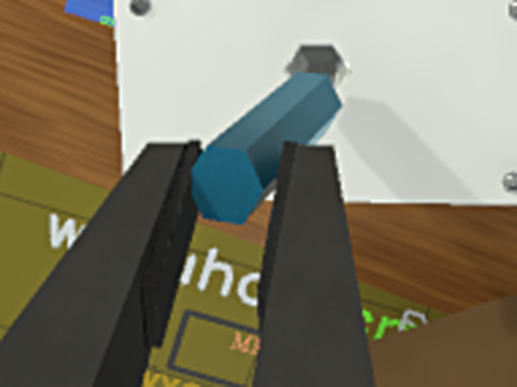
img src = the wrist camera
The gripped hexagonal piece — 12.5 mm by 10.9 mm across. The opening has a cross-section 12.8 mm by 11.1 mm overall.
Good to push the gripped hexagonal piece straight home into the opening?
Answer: Not yet. Swing the gripped hexagonal piece's tail end 15° right and 12° away from the camera, pivoting on its leading end. Then guide it straight in.
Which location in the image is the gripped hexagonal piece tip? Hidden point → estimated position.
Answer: (311, 102)
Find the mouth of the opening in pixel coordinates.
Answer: (317, 71)
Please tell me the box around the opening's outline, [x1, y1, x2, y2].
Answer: [287, 46, 346, 96]
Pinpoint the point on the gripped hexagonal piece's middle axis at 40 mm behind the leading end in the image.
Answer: (228, 180)
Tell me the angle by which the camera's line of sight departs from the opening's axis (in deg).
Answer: 30°
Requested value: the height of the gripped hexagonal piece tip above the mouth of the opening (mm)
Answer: 11.2 mm
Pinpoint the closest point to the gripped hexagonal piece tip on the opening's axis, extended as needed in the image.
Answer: (312, 102)
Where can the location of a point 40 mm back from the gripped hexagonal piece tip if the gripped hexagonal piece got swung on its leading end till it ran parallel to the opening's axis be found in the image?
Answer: (286, 249)
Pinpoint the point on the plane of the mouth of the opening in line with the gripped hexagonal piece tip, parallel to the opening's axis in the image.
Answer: (316, 71)
